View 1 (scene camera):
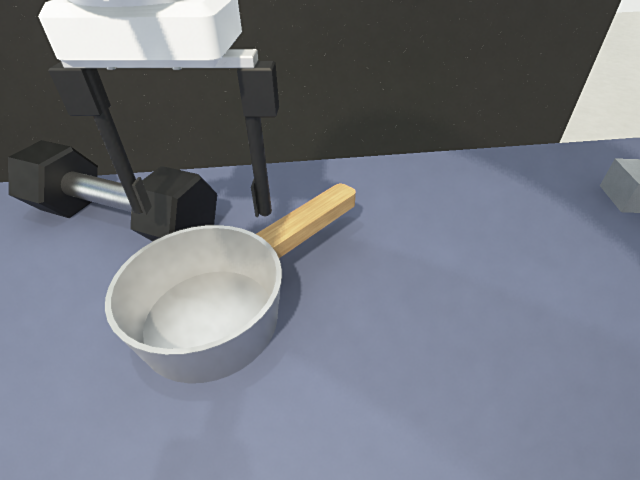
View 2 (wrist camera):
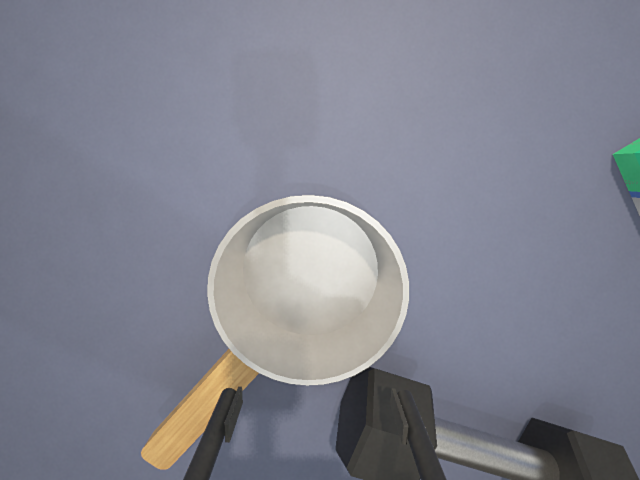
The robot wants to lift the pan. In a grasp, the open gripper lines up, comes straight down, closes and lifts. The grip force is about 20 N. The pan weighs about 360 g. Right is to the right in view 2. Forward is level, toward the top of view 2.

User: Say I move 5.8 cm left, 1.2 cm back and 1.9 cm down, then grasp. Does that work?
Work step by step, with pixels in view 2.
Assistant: Open fingertips: [155, 390] and [286, 391]
Their height above the table: 4.5 cm
Way in: clear.
Between the pads: nothing. They close 0.1 cm to the side of it.
Answer: No.
